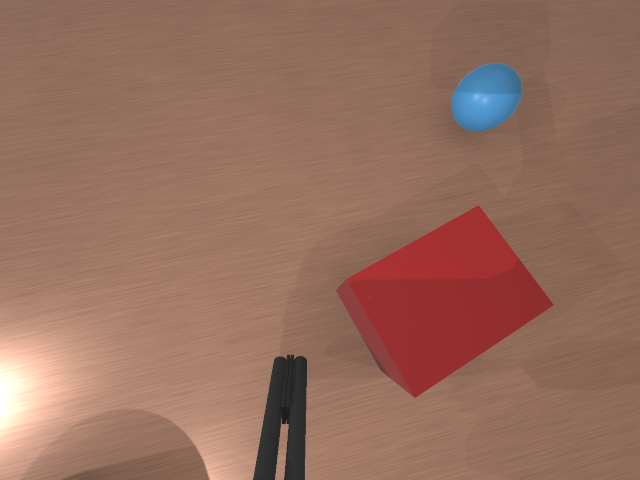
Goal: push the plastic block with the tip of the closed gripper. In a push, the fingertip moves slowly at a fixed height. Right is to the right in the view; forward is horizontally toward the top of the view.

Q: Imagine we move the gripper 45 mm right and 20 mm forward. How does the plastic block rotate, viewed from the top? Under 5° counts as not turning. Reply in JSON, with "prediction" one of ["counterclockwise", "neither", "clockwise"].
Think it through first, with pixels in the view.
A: The push goes from (290, 362) to (387, 315).
In the view, it goes mostly right.
The center of mass is at (424, 296). Projected to the push's height, it's at (417, 297).
The push's line passes through the center of mass.
Pushing right, through the center of mass, slides it with almost no turn.
Answer: {"prediction": "neither"}
